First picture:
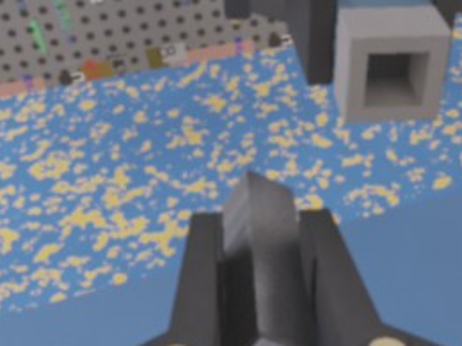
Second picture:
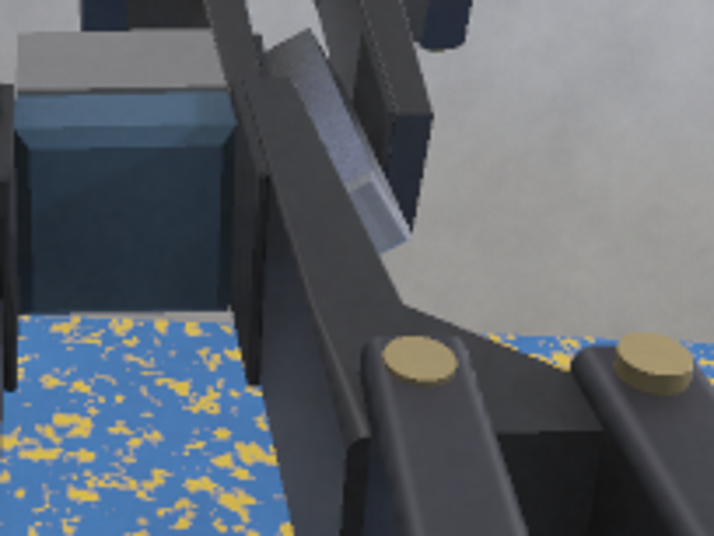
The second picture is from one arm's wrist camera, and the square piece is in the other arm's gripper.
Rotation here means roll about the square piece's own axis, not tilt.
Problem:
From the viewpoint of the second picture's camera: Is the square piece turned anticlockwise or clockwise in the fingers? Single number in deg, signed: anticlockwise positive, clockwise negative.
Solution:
30
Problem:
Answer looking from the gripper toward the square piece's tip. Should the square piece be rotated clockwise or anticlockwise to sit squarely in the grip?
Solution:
anticlockwise
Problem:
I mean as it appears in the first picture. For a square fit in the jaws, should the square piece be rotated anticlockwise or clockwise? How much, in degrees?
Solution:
30° anticlockwise
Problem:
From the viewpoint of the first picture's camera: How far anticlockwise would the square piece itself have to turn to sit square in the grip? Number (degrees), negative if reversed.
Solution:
30
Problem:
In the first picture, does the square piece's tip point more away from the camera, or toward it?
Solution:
away
